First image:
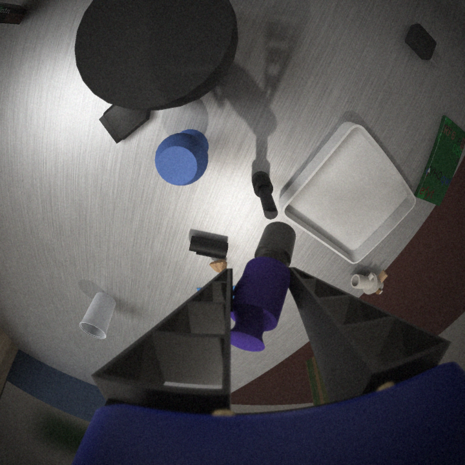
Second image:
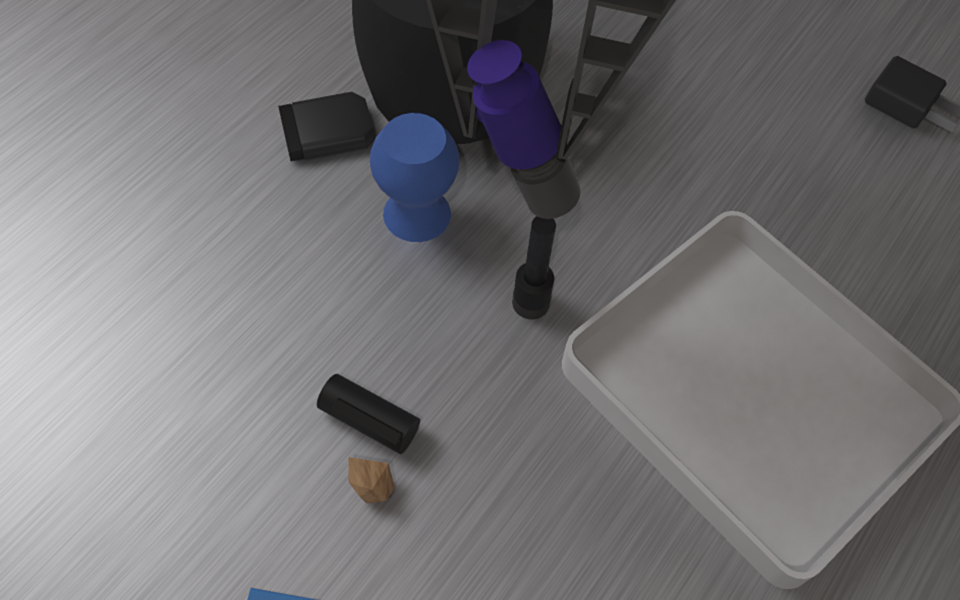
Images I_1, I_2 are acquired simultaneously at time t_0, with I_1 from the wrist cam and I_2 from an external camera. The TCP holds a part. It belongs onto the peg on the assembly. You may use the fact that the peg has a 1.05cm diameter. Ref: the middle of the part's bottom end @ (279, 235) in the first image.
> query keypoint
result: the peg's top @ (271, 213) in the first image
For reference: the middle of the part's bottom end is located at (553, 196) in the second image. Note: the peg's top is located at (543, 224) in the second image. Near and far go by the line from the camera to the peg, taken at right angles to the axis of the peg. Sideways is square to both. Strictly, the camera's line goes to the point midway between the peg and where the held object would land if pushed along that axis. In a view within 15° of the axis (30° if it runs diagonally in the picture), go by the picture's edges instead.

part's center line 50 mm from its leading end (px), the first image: (260, 295)
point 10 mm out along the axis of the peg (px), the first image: (273, 220)
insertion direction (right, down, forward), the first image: [-0.01, -0.57, 0.82]
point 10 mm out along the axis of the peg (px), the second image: (546, 211)
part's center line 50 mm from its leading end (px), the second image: (517, 114)
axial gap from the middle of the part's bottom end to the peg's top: 24.4 mm
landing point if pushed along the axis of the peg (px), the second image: (547, 230)
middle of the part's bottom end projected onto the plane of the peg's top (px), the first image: (273, 216)
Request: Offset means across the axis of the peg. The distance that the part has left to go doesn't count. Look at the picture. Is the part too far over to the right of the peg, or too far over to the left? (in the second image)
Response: right
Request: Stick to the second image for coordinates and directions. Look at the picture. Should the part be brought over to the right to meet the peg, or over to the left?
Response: left
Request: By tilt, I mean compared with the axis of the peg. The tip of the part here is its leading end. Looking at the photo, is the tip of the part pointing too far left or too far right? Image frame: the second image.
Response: It's pointing too far right.
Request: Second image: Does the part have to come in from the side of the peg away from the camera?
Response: No
